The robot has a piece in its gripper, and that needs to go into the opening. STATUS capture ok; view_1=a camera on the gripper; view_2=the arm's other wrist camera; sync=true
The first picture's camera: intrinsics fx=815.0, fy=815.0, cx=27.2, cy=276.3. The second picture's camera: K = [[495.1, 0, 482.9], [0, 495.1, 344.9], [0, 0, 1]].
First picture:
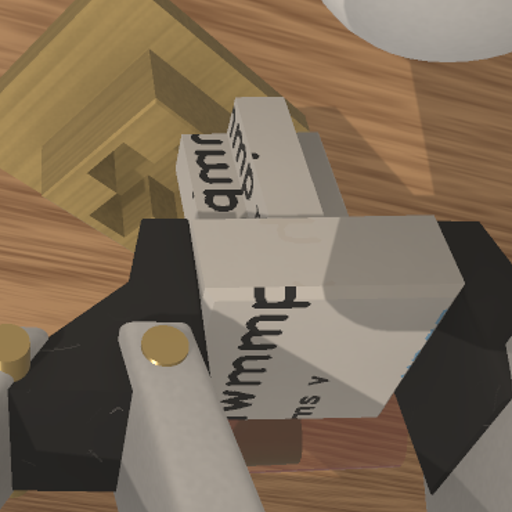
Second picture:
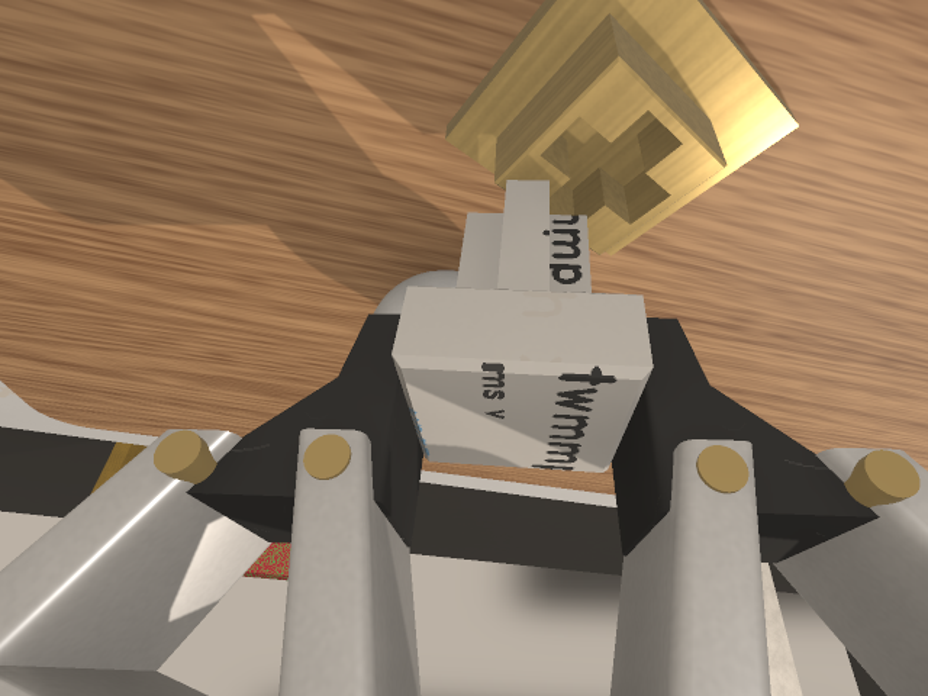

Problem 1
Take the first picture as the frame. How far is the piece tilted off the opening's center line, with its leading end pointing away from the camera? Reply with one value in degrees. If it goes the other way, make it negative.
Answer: -2
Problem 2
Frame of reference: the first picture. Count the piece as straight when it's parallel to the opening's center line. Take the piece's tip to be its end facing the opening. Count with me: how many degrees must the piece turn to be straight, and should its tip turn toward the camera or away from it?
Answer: 2 degrees, away from the camera.
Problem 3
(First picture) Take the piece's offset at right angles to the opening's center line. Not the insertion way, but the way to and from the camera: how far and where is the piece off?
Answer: 6 mm too close to the camera
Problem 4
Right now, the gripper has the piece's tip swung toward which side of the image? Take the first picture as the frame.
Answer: Left
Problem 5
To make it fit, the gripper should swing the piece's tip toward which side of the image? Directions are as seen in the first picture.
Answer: Right
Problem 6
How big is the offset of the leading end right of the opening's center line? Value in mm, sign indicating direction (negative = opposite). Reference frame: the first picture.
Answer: 14
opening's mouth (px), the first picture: [153, 191]
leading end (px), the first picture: [245, 150]
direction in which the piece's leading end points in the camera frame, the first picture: [-0.02, -0.77, 0.63]
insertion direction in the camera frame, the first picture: [0.02, -0.76, 0.65]
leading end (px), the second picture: [525, 229]
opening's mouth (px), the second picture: [607, 176]
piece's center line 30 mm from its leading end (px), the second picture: [518, 381]
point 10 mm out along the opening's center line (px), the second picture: [614, 220]
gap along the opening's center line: 1 mm
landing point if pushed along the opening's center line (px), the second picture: [525, 223]
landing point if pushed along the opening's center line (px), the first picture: [243, 144]
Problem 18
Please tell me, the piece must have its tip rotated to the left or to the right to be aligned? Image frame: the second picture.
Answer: To the left.
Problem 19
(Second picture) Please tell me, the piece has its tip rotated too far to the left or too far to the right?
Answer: Too far to the right.
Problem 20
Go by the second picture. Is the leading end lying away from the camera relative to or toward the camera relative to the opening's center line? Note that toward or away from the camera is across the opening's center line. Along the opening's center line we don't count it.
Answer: away
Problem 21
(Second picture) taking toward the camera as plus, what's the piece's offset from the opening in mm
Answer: -8 mm
